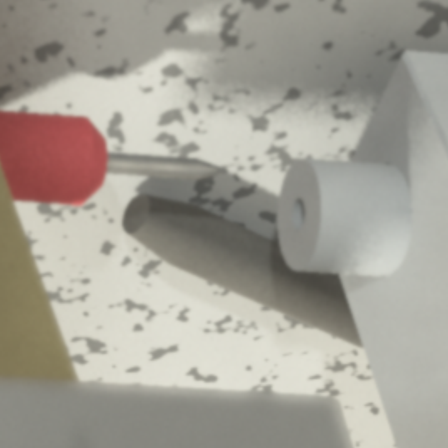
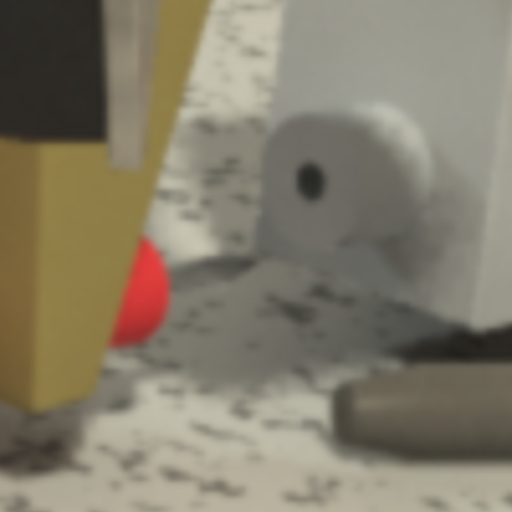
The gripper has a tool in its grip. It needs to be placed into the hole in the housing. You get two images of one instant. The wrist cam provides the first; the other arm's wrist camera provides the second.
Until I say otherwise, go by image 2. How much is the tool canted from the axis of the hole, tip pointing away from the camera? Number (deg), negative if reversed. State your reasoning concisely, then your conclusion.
If it were straight, the tool would be seen about 43° from end-on
It's seen about 43° from end-on
Its rear end leans 43 - 43 = 0°
Final answer: 0
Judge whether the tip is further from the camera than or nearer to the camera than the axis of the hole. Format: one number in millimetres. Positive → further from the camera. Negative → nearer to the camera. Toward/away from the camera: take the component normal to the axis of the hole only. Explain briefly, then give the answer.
Image 2: tip at [256, 261], hole at [310, 181]
Image 1: tip at [227, 171], hole at [298, 214]
Let g be the gap along the axis, d the offset away from image 2's camera, and s the offset downward in image 2
s ≈ 5.8 mm
In image 2 it looks 5.5 mm out along the axis: 0.67 g + 0.74 d - 0.01 s = 5.5
In image 1 it looks 7.4 mm out along the axis: 0.93 g - 0.15 d + 0.34 s = 7.4
Solving: g = 6.1 mm, d = 1.9 mm
Final answer: 1.9
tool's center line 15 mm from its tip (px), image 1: [89, 161]
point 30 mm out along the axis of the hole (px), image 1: [11, 194]
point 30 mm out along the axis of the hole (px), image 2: [59, 223]
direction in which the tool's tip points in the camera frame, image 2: [0.63, -0.11, 0.77]
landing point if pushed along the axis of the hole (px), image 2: [305, 252]
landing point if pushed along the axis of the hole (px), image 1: [283, 175]
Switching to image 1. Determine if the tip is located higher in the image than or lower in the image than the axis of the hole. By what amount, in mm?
4.0 mm higher
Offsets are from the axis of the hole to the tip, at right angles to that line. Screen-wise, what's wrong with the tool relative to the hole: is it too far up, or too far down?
It's too far up on the screen.
